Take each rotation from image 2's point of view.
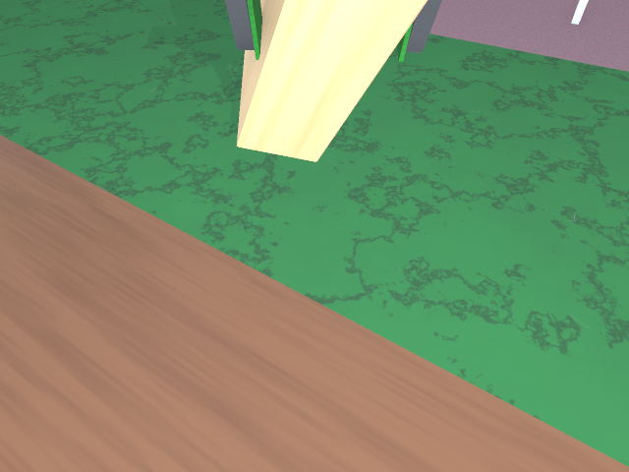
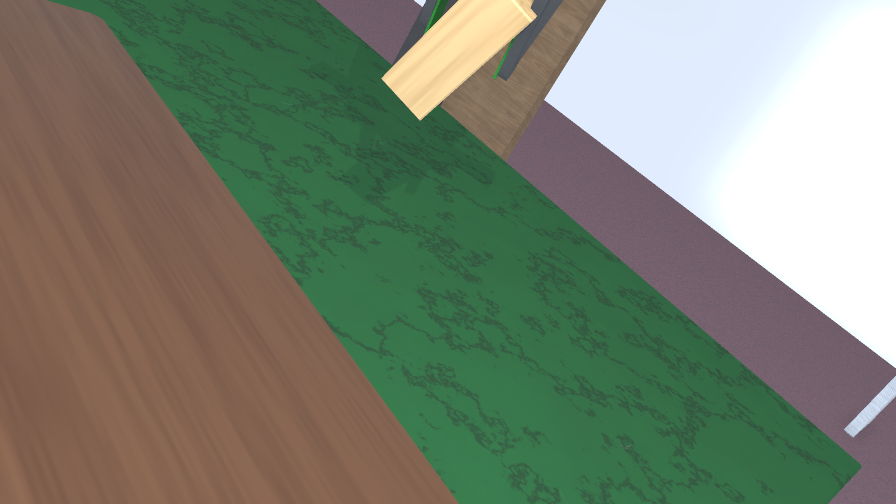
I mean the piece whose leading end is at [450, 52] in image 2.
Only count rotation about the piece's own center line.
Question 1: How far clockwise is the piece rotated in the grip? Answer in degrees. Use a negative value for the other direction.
19
